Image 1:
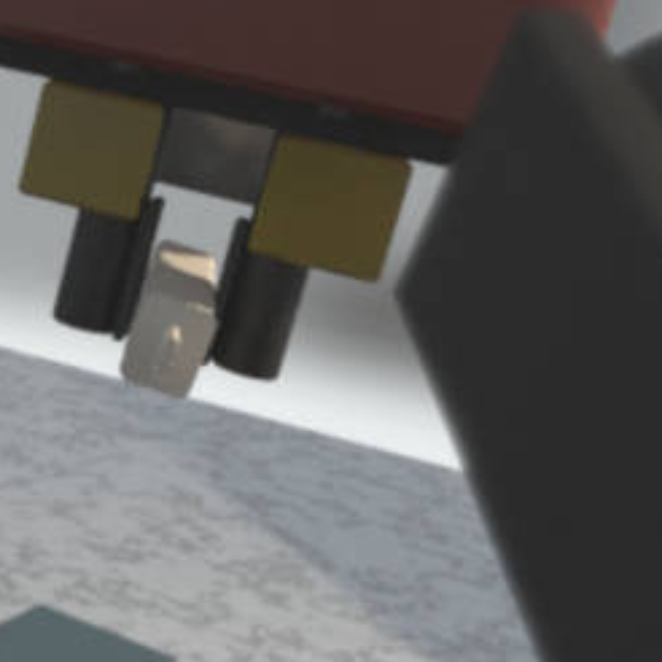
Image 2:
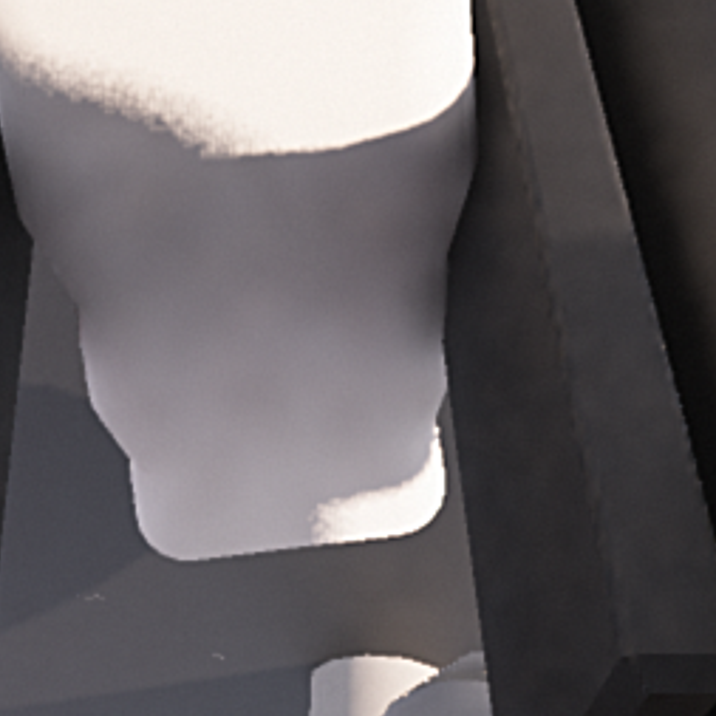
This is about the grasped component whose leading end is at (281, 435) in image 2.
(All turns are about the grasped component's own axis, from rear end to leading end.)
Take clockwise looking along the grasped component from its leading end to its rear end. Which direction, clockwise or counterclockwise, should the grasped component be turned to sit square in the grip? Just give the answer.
Counterclockwise
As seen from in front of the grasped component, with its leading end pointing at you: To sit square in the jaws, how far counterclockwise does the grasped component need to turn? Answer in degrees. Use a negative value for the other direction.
5.4
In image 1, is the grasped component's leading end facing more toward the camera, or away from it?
Toward
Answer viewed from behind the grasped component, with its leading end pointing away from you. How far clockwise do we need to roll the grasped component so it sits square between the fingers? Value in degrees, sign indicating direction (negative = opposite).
5.4
